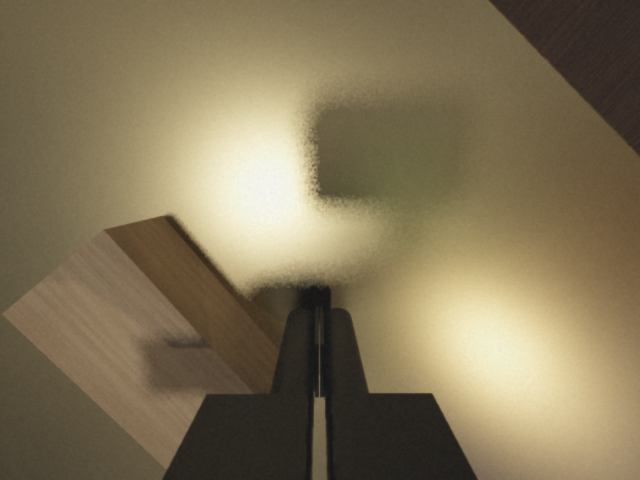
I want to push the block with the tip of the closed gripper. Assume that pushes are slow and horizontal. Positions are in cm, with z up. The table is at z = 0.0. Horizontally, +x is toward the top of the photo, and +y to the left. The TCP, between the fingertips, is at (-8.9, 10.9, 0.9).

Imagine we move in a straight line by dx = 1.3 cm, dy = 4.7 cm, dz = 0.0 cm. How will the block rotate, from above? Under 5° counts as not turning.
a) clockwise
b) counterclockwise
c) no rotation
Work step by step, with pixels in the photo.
The push goes from (319, 327) to (195, 297).
In the photo, it goes mostly left.
The center of mass is at (183, 355). Projected to the push's height, it's at (191, 344).
The push's line passes above the center of mass.
Pushing left, above the center of mass, turns it counterclockwise.
Answer: b

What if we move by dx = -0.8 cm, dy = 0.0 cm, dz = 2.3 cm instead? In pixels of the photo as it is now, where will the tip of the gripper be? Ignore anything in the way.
(319, 387)
